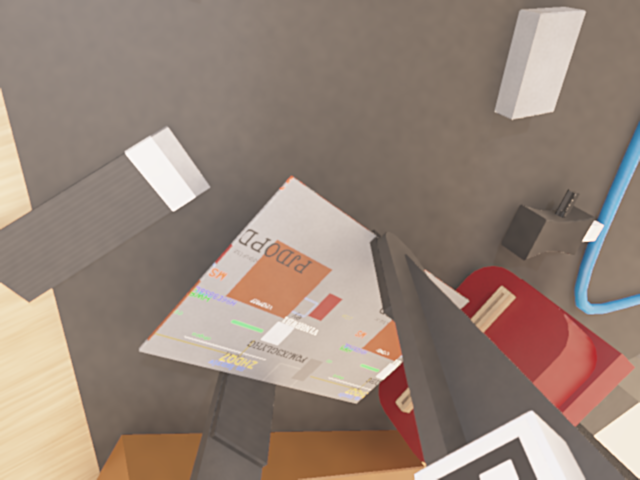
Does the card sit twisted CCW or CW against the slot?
It sits twisted 6° CW.

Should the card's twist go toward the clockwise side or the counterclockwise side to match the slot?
counterclockwise

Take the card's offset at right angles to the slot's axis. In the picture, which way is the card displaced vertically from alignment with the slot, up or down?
Down

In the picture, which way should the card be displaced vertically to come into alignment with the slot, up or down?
Up

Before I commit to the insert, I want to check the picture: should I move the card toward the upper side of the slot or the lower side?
Move it toward the upper side in the picture.

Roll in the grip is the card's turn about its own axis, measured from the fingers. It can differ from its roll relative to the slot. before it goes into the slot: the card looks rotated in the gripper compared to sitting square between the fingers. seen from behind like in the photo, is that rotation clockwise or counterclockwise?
counterclockwise

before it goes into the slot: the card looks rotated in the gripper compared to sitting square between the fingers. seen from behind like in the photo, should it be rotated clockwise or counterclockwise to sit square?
clockwise

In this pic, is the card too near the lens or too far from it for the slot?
Too far

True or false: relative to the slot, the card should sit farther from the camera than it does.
False
